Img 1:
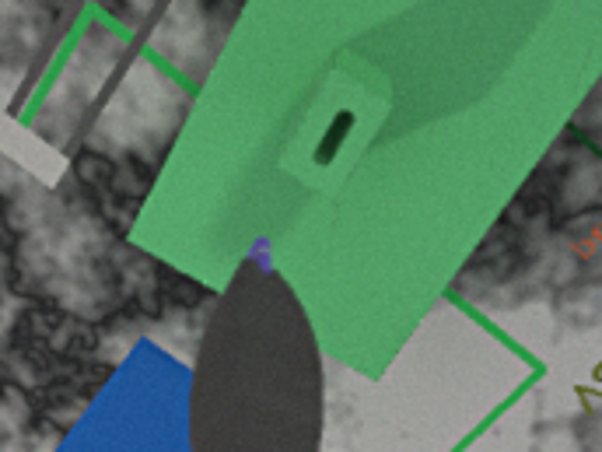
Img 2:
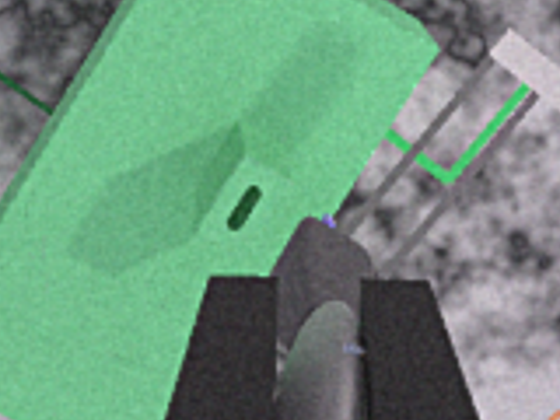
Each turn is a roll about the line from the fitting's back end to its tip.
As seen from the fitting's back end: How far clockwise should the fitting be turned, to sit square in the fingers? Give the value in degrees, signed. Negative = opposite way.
-28
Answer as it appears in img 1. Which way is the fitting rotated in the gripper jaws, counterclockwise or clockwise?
Clockwise
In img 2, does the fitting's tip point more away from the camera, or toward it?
Away
